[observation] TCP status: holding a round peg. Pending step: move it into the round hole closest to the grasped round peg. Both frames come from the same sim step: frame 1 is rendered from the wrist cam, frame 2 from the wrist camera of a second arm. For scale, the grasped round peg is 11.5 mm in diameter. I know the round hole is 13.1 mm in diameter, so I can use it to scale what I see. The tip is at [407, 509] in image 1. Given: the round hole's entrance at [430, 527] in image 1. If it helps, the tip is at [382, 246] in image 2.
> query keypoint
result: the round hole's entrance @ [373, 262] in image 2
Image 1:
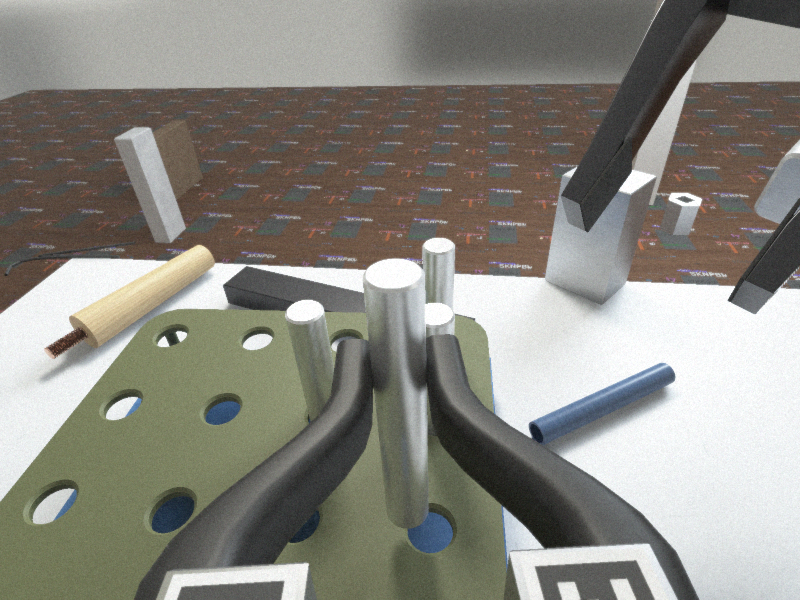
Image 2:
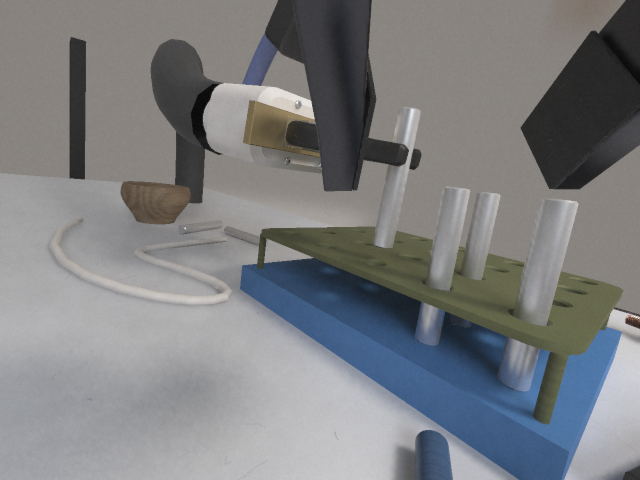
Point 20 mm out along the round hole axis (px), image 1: [429, 488]
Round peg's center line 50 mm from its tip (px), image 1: [399, 375]
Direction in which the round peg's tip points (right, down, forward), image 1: [0.04, 0.82, 0.57]
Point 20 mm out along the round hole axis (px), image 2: [379, 227]
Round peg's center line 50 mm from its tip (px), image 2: [400, 158]
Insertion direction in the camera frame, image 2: [-0.13, 0.98, 0.17]
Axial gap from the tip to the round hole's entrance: 8.9 mm
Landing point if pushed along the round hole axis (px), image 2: [379, 261]
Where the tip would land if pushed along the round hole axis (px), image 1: [408, 526]
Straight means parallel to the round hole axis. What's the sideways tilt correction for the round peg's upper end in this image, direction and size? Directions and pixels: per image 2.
Left, 2°
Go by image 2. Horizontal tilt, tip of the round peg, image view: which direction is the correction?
Right
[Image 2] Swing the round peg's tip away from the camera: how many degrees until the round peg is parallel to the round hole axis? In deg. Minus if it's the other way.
-1
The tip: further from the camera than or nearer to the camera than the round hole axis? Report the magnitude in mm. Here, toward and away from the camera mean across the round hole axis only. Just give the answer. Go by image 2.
Further, 5.0 mm
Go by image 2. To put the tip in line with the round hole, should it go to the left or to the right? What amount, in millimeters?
Left, 3.4 mm
